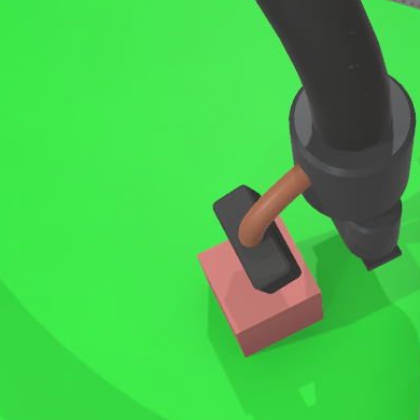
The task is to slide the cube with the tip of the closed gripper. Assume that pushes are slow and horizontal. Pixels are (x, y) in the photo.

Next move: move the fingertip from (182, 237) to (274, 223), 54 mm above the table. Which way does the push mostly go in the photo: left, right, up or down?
right

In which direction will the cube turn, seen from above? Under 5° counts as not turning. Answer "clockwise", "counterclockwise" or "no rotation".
clockwise
